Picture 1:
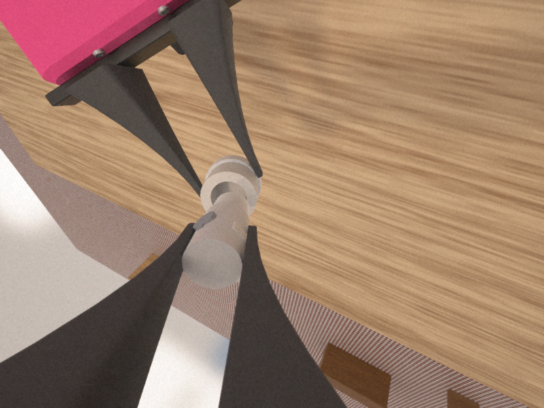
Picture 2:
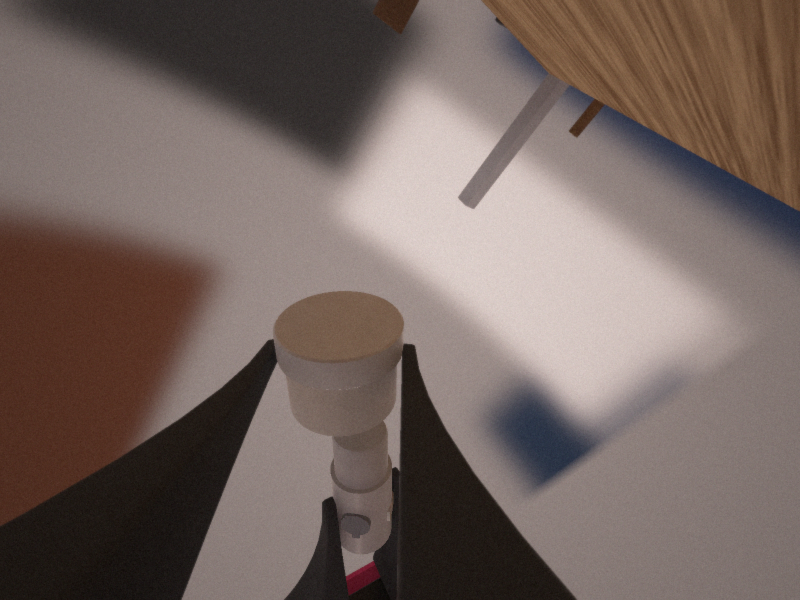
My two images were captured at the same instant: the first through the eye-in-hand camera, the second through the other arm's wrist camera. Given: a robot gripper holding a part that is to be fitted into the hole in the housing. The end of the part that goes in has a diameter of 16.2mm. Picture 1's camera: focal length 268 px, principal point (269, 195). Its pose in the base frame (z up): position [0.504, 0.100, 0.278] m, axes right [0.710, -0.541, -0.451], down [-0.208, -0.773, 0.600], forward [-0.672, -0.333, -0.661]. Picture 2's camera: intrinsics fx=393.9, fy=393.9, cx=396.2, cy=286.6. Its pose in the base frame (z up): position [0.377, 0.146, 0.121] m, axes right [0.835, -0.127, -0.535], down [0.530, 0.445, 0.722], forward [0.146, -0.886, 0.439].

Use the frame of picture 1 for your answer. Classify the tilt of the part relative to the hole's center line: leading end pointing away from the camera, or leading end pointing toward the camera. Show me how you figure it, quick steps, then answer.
If it were straight, the part would be seen about 28° from end-on
It's seen about 26° from end-on
Its tail end leans 28 - 26 = 2° toward the camera, so its leading end points away from the camera
So: away
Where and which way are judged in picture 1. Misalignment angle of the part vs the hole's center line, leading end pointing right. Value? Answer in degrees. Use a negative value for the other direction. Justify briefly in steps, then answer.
Leading end at (232, 207)
30 mm back along its center line: (219, 243)
If it were straight, that would be at (221, 246)
The difference has a component of 2.3 px left
At about 2.82 px/mm, that's 2.3 / 2.82 = 0.8 mm
Its tail end leans asin(0.8 / 30) = 2° that way, so its leading end points right
So: +2
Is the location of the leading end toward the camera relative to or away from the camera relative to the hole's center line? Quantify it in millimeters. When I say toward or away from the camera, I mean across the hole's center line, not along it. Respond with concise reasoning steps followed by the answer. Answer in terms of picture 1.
Picture 1: leading end at (232, 207), hole at (228, 198)
Picture 2: leading end at (359, 430), hole at (344, 394)
Let g be the gap along the axis, d the offset away from picture 1's camera, and s the offset to the right in picture 1
s ≈ 2.9 mm
In picture 1 it looks 3.7 mm out along the axis: 0.45 g + 0.89 d - 0.02 s = 3.7
In picture 2 it looks 10.5 mm out along the axis: 0.73 g - 0.56 d - 0.39 s = 10.5
Solving: g = 13.8 mm, d = -2.8 mm
So: toward, 2.8 mm
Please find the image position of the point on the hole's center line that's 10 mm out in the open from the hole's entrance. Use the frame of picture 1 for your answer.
(225, 207)
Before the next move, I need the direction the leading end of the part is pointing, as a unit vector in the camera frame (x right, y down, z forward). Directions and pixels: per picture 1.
[0.02, -0.38, 0.93]
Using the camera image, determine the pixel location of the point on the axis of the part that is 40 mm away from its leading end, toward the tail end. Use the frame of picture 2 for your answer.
(363, 520)
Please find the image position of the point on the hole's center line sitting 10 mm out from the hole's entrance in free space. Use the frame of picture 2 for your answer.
(345, 421)
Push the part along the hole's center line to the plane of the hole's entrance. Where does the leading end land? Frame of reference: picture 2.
(358, 394)
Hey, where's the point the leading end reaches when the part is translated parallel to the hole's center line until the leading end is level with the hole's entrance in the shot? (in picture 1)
(235, 195)
